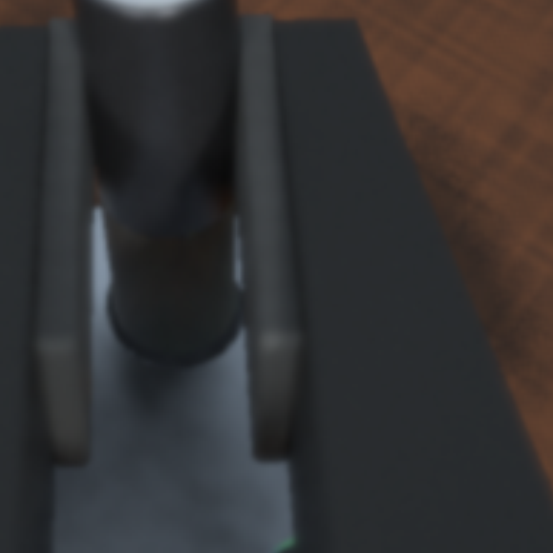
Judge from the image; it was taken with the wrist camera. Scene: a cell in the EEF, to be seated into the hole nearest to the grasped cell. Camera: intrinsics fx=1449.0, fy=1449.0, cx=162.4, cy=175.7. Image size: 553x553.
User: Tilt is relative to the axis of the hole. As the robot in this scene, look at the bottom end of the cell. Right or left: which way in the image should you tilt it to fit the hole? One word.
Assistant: left
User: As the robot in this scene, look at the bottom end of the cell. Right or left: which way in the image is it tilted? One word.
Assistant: right
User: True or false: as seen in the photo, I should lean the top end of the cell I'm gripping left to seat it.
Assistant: False
